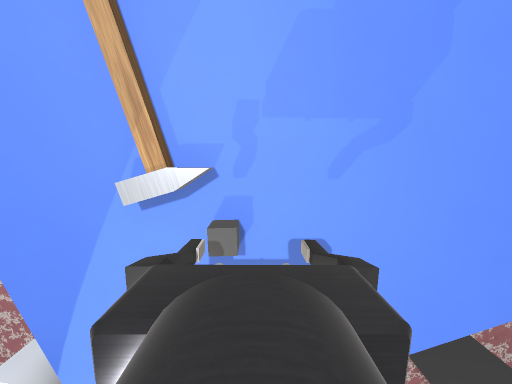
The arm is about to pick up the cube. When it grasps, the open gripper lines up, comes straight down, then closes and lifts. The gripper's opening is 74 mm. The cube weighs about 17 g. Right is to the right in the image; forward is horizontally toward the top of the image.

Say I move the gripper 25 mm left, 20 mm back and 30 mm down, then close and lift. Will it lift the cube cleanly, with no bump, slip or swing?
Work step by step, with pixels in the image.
Open fingertips: (186, 253) and (266, 253)
Their height above the table: 23 mm
Way in: clear.
The fingers overlap it by 3 mm from their tips.
Width at the pads: 26 mm
Once gripped, the pads press on it head-on.
Weight: about 17 g
Center of mass: (224, 237), 11 mm horizontally from the middle of where it's gripped
The pads can hold that.
Answer: Yes

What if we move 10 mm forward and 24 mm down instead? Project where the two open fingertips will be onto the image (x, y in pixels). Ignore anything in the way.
(211, 223) and (295, 223)

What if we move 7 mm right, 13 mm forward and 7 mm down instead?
(214, 225) and (307, 226)

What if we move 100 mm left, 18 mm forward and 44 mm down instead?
(111, 210) and (188, 210)

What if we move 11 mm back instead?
(205, 258) and (300, 259)

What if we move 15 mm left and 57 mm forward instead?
(181, 171) and (282, 172)

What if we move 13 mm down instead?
(208, 239) and (297, 239)
